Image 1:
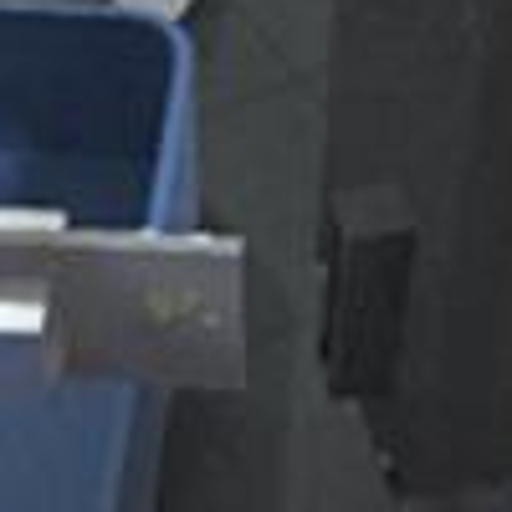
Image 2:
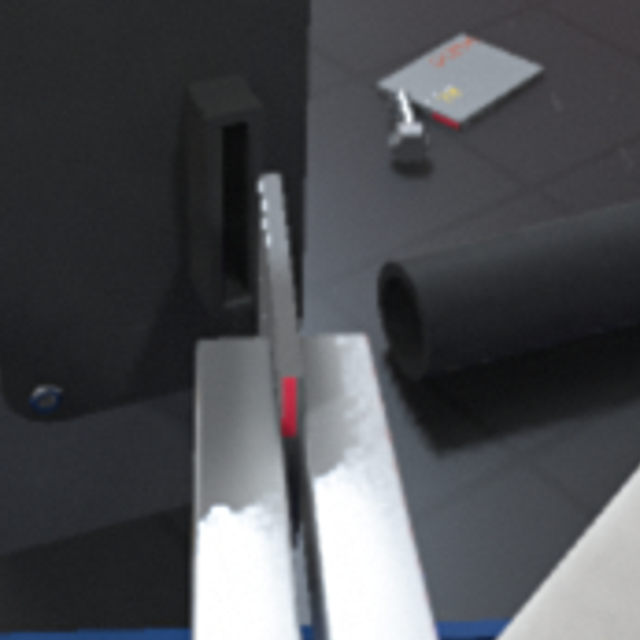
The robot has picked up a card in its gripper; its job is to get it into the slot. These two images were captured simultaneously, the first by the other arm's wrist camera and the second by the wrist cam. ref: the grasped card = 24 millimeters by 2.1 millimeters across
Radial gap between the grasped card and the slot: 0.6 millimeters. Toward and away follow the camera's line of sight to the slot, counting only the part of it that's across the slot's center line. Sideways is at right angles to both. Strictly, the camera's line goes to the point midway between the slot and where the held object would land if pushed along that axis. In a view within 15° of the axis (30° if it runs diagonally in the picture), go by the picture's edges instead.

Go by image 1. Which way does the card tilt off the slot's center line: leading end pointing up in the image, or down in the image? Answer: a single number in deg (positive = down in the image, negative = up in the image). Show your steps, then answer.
Leading end at (245, 318)
20 mm back along its center line: (65, 309)
If it were straight, that would be at (64, 351)
The difference has a component of 42.1 px up in the image
At about 9.15 px/mm, that's 42.1 / 9.15 = 4.6 mm
Its tail end leans asin(4.6 / 20) = 13° that way, so its leading end points down in the image
Final answer: 13
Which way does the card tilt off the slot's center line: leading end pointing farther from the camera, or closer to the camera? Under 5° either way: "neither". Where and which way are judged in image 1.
closer
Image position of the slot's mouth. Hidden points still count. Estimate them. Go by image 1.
(330, 304)
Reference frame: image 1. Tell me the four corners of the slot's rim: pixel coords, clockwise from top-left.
(332, 216), (340, 238), (329, 382), (321, 360)
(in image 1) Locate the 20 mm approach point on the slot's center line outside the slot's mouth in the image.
(153, 336)
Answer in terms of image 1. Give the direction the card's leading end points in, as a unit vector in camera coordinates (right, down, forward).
[0.99, 0.05, -0.09]
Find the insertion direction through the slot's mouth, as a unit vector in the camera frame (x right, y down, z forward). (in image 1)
[0.98, -0.18, 0.11]
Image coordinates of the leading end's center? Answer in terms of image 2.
(268, 262)
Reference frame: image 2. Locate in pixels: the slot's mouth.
(237, 217)
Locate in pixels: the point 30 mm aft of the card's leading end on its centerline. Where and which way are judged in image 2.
(288, 453)
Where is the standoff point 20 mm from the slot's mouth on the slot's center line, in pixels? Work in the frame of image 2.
(301, 319)
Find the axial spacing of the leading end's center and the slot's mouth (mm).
9.8 mm
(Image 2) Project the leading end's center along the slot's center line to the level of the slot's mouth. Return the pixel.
(238, 214)
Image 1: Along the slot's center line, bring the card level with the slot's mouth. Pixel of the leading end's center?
(331, 303)
